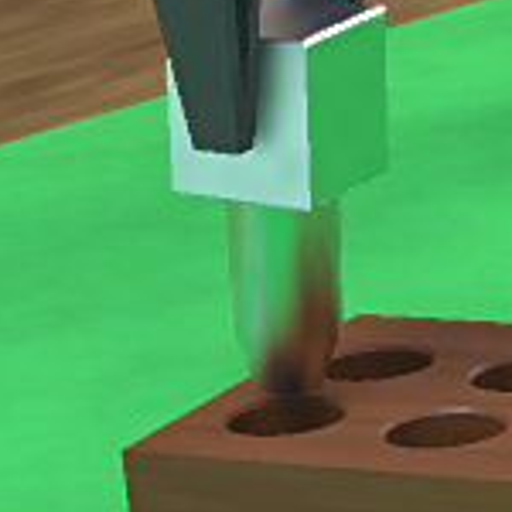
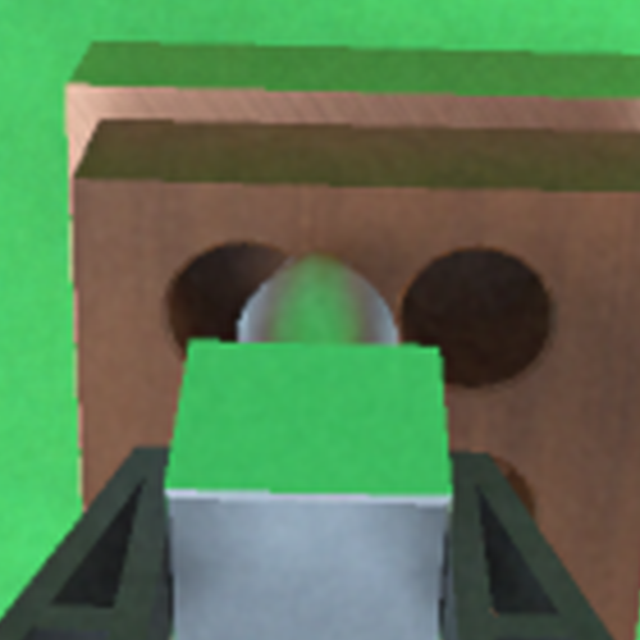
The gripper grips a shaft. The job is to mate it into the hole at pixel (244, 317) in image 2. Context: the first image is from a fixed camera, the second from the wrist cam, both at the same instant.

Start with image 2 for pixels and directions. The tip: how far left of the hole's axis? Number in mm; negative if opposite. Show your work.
Tip at (318, 292), hole at (244, 317)
Gap along the axis ≈ 2.2 mm
Pushed straight in, it lands at (319, 285)
Its miss has a component of 71.6 px right
Scale that way ≈ 8.49 px/mm
Offset = 71.6 / 8.49 = 8.4 mm
So: -8.4

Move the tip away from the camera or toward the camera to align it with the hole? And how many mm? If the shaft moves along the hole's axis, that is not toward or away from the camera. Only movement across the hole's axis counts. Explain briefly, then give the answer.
Image 2: tip at (318, 292), hole at (244, 317)
Image 1: tip at (289, 383), hole at (286, 415)
Let g be the gap along the axis, d the offset away from image 2's camera, and s the offset to the right in image 2
s ≈ 8.4 mm
In image 2 it looks -4.0 mm out along the axis: 0.42 g + 0.91 d - 0.05 s = -4.0
In image 1 it looks 4.9 mm out along the axis: 0.96 g - 0.18 d + 0.23 s = 4.9
Solving: g = 2.2 mm, d = -4.9 mm
So: away, 4.9 mm

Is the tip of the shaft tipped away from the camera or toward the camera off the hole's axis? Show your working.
Tip at (318, 292)
50 mm back along its center line: (308, 554)
If it were straight, that would be at (309, 516)
The difference has a component of 38.5 px away from the camera
At about 9.4 px/mm, that's 38.5 / 9.4 = 4.1 mm
Its back end leans asin(4.1 / 50) = 5° that way, so its tip points toward the camera
So: toward
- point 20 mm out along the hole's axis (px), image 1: (271, 289)
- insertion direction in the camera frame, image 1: [0.09, 0.95, 0.30]
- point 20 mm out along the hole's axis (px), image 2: (233, 393)
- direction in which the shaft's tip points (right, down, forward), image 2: [0.01, -0.35, 0.94]
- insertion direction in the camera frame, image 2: [0.01, -0.27, 0.96]
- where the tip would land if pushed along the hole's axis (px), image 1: (290, 396)
